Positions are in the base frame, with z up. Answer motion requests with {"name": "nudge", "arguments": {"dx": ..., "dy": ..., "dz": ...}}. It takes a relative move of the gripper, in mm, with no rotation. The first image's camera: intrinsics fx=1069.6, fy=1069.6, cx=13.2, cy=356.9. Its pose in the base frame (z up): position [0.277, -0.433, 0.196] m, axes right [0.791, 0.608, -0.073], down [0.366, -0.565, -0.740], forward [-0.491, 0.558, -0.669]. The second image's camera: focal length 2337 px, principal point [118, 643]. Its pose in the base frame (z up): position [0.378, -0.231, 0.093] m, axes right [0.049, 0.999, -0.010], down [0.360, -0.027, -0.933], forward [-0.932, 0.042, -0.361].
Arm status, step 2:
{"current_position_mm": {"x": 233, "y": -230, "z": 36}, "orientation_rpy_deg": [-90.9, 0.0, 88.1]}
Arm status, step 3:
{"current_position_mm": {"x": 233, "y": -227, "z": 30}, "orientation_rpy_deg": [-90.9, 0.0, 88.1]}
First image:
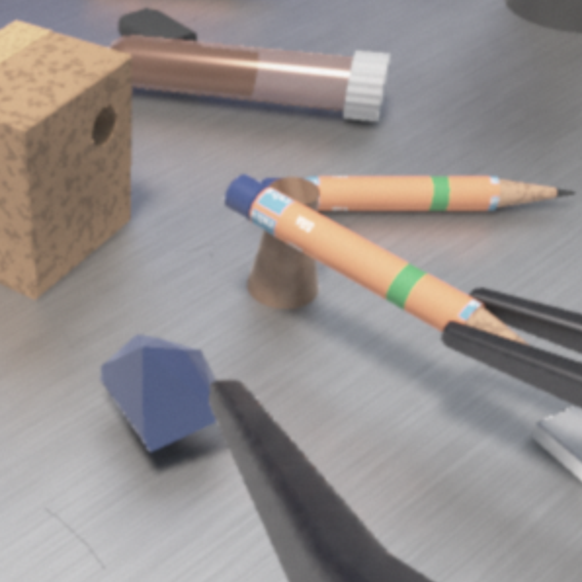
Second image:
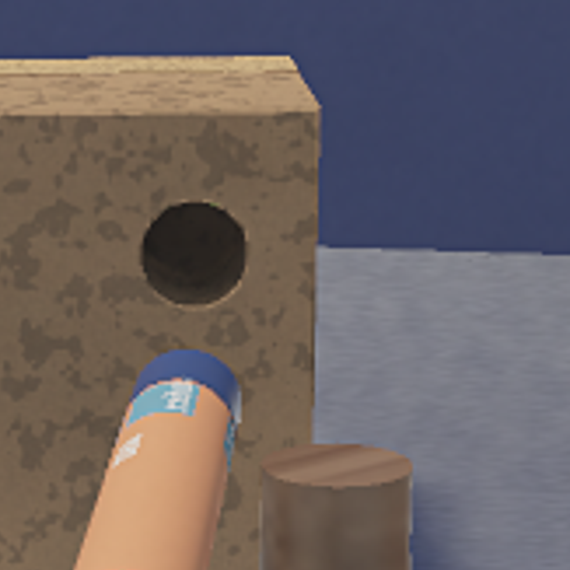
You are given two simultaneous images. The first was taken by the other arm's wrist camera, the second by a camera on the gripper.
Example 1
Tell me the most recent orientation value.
[-90.9, 0.0, 88.1]

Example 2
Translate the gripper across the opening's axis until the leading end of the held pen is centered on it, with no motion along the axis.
{"name": "nudge", "arguments": {"dx": 0, "dy": 3, "dz": 4}}
